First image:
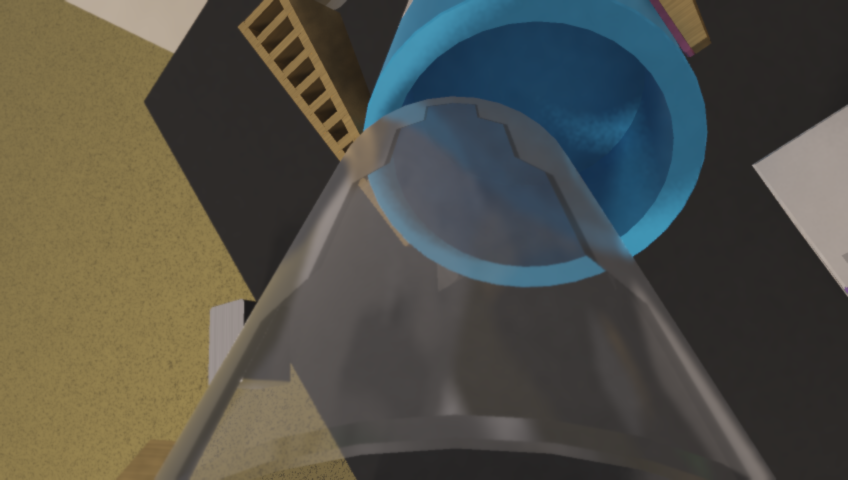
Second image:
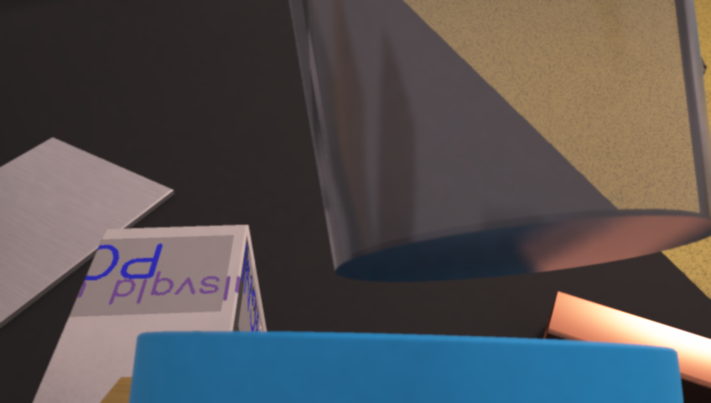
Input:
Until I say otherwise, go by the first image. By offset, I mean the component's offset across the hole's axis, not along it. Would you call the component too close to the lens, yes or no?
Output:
No

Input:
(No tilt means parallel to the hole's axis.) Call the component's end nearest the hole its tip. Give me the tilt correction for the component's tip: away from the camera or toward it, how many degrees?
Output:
Toward the camera, 4.6°

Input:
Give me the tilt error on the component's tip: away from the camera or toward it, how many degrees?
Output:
Away from the camera, 4.6°

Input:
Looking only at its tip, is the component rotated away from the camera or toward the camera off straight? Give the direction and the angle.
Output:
Away from the camera, 4.6°

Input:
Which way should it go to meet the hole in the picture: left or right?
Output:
Right

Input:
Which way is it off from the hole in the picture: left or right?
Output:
Left

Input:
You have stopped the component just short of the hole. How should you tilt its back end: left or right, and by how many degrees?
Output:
Left, 4.2°

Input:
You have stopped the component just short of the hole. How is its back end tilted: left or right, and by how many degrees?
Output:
Right, 4.2°

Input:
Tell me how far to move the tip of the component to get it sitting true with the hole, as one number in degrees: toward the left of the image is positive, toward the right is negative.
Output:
-4.2°
